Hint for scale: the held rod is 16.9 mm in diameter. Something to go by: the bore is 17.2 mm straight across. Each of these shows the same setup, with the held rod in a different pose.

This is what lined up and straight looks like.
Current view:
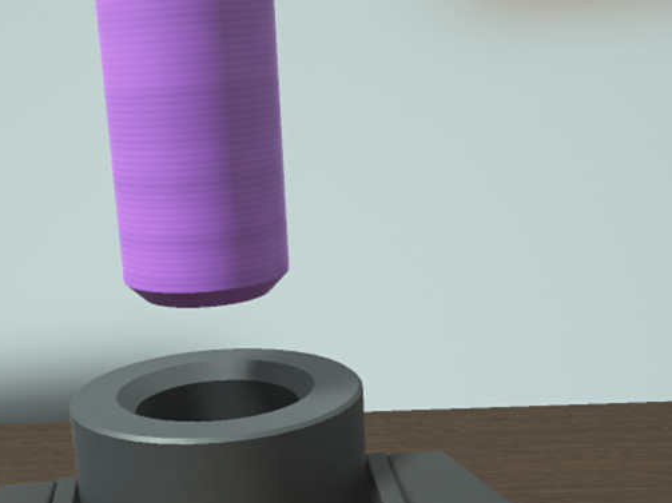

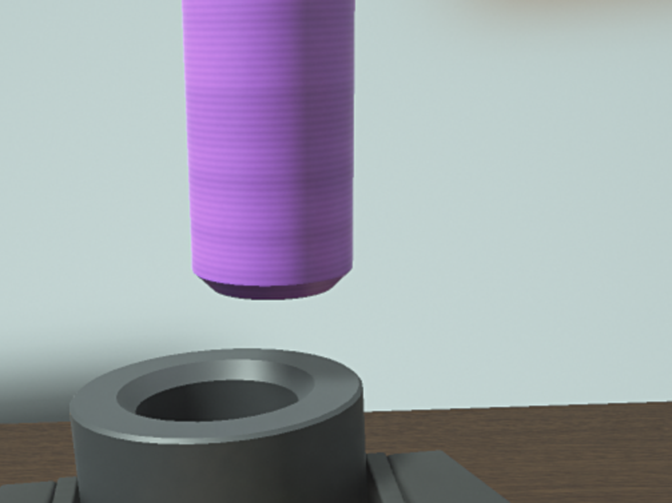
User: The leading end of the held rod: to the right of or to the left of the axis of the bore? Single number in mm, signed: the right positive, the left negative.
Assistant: 6.8
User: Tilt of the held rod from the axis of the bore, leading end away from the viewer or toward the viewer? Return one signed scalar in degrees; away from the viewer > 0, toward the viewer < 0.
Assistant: 1
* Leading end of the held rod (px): (272, 285)

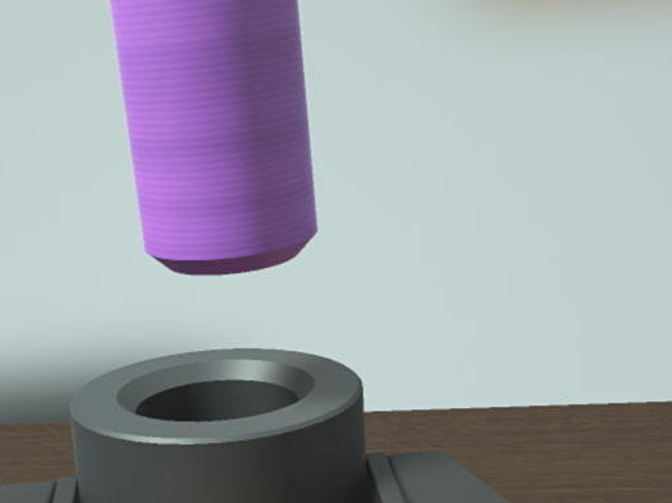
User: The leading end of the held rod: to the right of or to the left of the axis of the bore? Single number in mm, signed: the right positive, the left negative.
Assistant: 2.8
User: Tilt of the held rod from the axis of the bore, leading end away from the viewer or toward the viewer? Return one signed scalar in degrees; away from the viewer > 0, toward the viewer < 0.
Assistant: 2
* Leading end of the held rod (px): (233, 258)

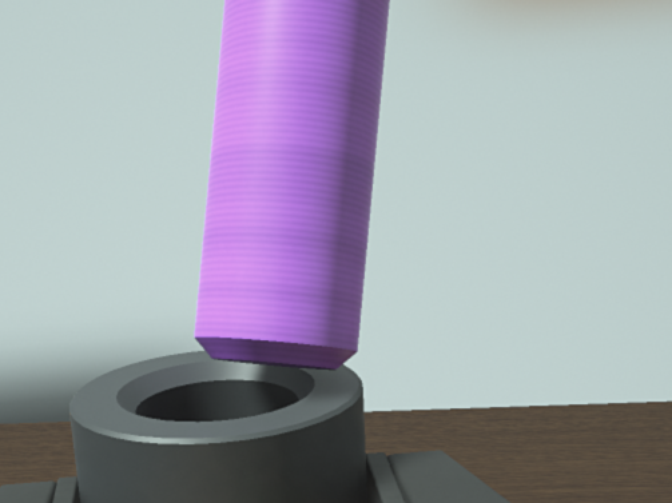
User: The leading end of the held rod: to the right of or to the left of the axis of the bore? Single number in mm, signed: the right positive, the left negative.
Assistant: 6.2
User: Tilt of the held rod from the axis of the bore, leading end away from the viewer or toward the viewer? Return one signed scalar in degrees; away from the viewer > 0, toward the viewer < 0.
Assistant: -18
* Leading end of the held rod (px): (273, 364)

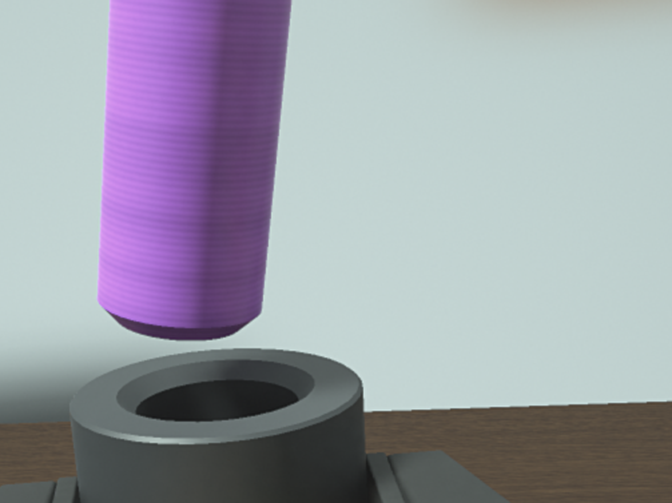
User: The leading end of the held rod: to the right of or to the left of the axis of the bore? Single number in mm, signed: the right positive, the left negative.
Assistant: -3.2
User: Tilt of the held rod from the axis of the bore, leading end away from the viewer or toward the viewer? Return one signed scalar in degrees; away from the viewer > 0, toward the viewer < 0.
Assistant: 3
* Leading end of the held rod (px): (178, 320)

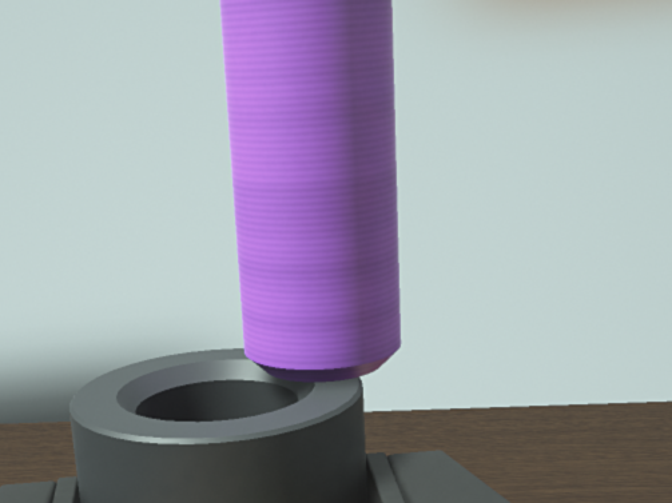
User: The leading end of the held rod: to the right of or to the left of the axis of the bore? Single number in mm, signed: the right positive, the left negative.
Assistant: 11.6
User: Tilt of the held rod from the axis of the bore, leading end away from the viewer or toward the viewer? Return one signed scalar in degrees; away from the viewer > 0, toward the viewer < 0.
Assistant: 0
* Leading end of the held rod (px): (323, 364)

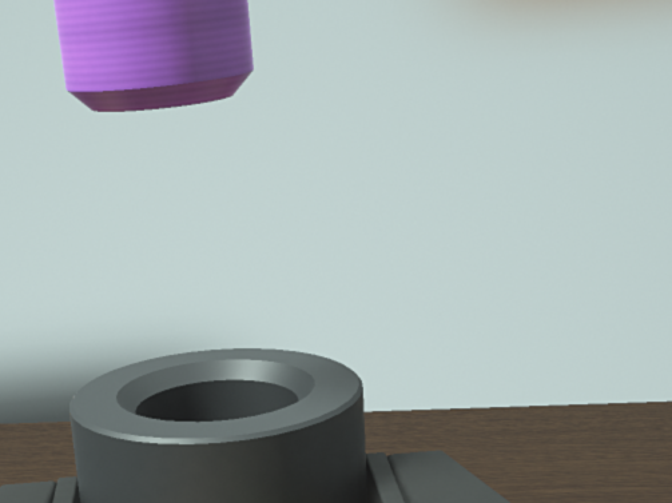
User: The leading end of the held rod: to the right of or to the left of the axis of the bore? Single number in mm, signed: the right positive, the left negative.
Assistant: -2.8
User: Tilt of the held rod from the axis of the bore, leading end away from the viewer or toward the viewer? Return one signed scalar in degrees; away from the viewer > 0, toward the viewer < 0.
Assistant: 1
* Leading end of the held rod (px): (162, 101)

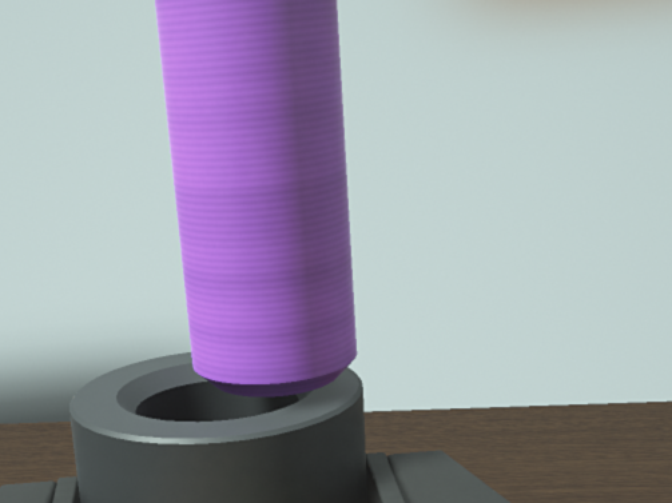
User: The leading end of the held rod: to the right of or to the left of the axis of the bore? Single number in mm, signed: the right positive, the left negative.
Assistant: 6.4
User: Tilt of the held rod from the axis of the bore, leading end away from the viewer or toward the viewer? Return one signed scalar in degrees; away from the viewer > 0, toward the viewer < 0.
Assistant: 0
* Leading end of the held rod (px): (276, 376)
